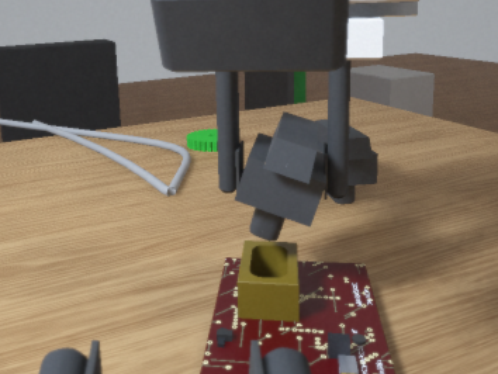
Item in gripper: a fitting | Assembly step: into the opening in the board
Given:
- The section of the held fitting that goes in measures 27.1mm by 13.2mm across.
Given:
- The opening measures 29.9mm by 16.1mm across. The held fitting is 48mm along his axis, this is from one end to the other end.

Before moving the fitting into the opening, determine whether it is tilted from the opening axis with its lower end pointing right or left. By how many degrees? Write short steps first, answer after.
Lower end at (264, 226)
30 mm back along its center line: (285, 166)
If it were straight, that would be at (264, 163)
The difference has a component of 21.4 px right
At about 2.31 px/mm, that's 21.4 / 2.31 = 9.3 mm
Its top leans asin(9.3 / 30) = 18° that way, so its lower end points left
So: left, 18°
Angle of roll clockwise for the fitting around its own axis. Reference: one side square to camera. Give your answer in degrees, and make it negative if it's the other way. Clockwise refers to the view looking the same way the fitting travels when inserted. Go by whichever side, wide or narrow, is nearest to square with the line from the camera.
-2
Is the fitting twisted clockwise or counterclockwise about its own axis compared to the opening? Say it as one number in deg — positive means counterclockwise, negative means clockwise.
-3
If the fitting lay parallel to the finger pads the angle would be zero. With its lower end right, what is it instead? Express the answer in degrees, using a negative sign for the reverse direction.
-18
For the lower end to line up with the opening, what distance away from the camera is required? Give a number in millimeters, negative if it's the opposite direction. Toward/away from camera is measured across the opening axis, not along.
-9.6
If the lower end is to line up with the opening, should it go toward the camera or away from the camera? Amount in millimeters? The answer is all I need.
toward, 9.6 mm
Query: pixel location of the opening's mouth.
(269, 260)
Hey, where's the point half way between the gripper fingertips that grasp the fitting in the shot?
(282, 190)
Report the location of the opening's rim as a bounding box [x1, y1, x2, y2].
[249, 245, 287, 277]
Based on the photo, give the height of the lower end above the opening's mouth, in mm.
11.5 mm
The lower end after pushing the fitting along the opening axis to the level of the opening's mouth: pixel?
(265, 250)
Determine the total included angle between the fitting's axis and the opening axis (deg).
18°
